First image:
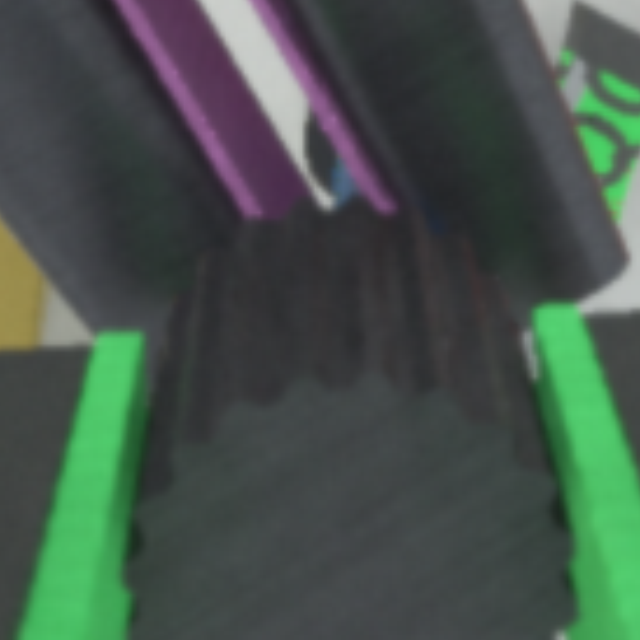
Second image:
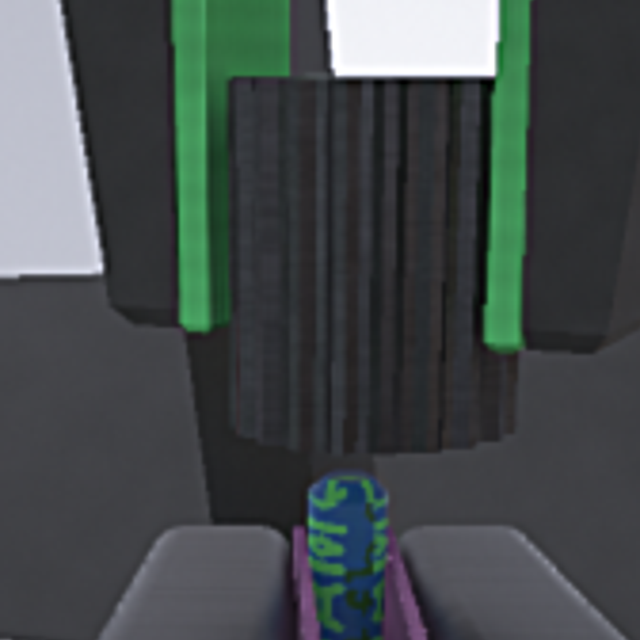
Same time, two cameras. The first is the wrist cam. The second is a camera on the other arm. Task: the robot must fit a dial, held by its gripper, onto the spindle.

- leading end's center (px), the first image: (341,369)
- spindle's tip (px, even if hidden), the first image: (373,340)
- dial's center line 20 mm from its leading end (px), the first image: (351,589)
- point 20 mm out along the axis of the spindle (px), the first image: (373,524)
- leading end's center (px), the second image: (373,425)
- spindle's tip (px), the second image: (348,475)
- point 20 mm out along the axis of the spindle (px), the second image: (356,143)
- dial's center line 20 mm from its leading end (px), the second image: (378,81)
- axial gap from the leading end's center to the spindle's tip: 3.4 mm
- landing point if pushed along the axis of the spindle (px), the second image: (372,478)
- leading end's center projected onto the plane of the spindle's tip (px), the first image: (342,343)

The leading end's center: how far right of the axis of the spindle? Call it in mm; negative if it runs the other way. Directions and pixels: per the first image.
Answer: -1.5

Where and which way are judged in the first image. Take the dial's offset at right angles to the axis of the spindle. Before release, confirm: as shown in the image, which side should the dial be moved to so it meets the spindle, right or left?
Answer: Right

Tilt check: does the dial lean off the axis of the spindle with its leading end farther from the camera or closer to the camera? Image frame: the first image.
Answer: closer

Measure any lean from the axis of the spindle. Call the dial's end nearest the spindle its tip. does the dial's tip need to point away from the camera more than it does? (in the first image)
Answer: yes

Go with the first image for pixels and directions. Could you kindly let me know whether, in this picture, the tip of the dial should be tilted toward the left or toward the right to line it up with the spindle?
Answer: The tip should be tilted toward the right.

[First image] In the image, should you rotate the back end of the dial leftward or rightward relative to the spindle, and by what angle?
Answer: Leftward, 2°

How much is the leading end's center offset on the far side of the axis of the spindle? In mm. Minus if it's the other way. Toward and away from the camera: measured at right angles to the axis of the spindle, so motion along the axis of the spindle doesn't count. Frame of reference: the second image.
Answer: -0.5
